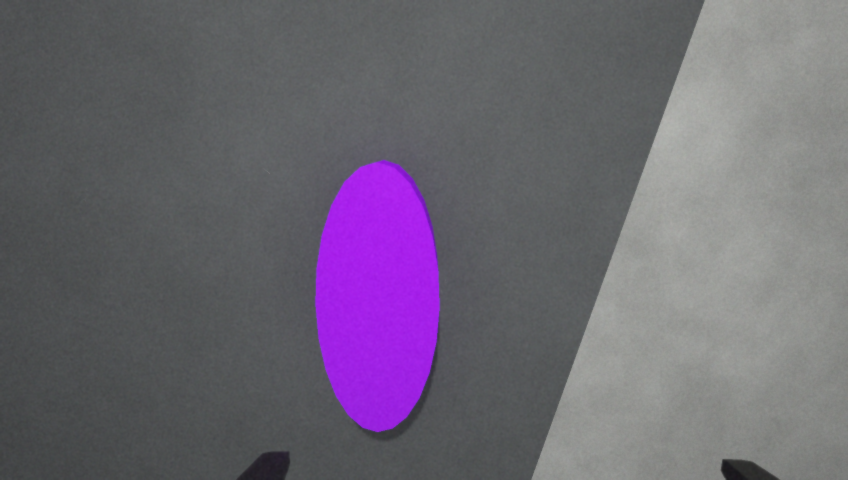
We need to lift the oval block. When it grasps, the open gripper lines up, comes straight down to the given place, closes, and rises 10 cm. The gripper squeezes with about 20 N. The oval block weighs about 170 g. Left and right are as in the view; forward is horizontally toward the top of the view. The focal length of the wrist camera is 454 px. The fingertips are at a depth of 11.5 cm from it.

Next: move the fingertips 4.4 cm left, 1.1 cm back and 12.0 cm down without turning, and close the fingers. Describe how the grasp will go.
It's held firmly, and lifts cleanly.

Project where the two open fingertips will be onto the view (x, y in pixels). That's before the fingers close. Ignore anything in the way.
[276, 319] and [486, 321]
